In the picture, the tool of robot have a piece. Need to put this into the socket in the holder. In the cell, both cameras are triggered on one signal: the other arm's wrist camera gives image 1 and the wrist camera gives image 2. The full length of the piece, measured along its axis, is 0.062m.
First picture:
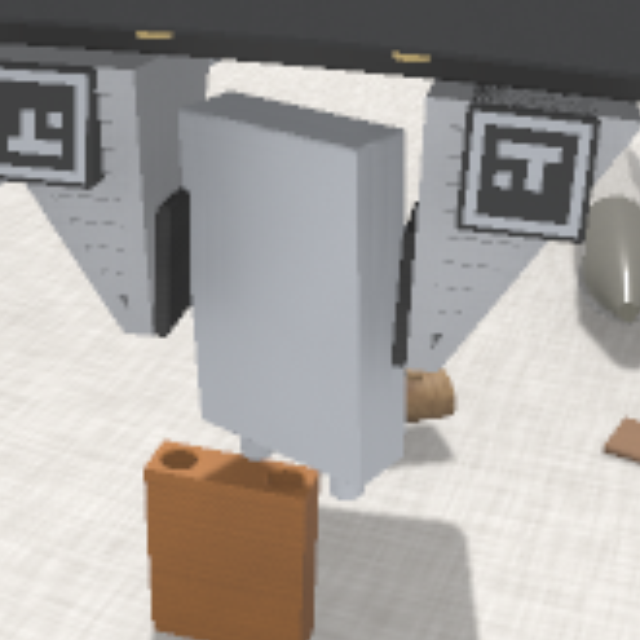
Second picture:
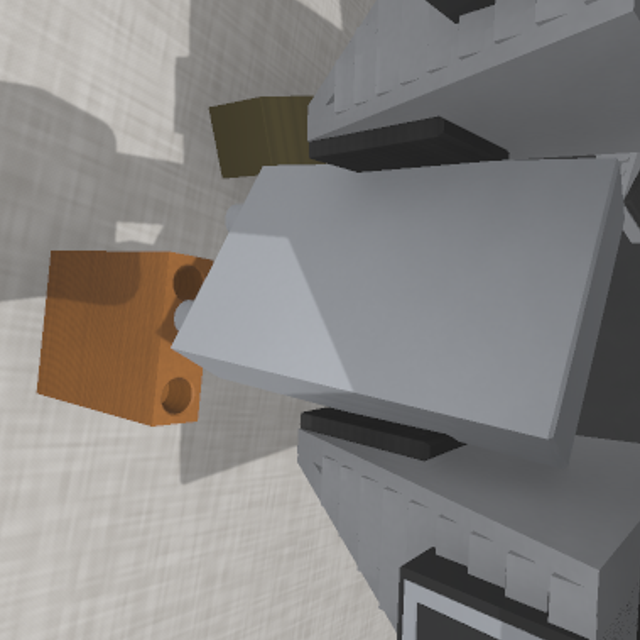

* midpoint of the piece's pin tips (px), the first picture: (301, 472)
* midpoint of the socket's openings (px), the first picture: (231, 468)
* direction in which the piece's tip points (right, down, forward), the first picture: [0.02, 0.90, 0.44]
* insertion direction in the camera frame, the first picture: [-0.04, 0.90, 0.43]
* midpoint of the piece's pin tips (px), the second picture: (211, 267)
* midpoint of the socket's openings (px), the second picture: (184, 339)
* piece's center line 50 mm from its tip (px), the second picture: (492, 299)
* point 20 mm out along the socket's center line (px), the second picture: (270, 352)
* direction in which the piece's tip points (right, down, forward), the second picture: [-0.83, -0.13, 0.54]
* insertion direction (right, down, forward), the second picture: [-0.83, -0.07, 0.56]
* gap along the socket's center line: 3.0 mm
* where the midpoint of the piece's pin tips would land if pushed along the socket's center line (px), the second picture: (199, 266)
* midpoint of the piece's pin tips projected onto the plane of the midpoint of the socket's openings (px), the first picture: (300, 487)
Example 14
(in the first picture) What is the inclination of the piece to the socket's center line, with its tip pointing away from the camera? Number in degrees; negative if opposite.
0
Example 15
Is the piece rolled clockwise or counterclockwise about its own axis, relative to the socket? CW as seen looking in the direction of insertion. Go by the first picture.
clockwise
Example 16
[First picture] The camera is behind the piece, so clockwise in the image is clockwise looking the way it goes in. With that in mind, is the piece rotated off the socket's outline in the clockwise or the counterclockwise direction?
It's rotated off in the clockwise direction.
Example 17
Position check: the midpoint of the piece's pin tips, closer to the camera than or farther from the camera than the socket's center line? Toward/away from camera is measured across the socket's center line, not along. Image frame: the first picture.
closer
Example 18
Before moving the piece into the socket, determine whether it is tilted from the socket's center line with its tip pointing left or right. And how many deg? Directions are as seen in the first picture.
right, 4 degrees
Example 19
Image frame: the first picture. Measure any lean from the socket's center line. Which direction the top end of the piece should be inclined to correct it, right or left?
It should be inclined to the right.
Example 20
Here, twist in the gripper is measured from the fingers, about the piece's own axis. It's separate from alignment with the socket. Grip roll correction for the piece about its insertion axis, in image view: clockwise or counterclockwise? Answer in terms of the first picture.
counterclockwise
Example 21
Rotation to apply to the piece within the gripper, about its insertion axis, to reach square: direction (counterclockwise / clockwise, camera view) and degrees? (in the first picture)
counterclockwise, 29°
